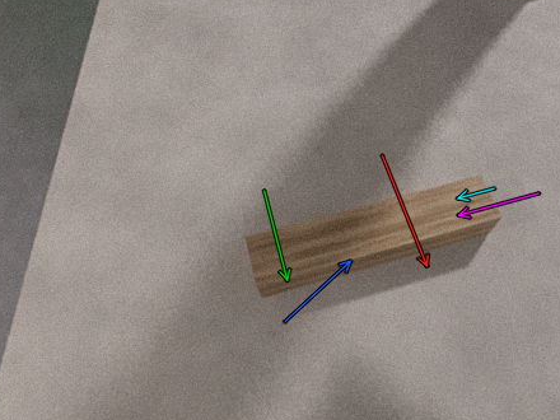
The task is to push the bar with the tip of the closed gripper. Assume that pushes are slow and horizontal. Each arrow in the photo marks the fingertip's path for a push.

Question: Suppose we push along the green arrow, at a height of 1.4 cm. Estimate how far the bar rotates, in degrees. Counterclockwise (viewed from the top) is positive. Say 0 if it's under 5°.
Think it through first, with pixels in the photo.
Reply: The push goes from (264, 190) to (287, 280).
In the photo, it goes mostly down.
The center of mass is at (373, 235).
The push's line passes left of the center of mass.
Pushing down, left of the center of mass, turns it counterclockwise.
Answer: 23
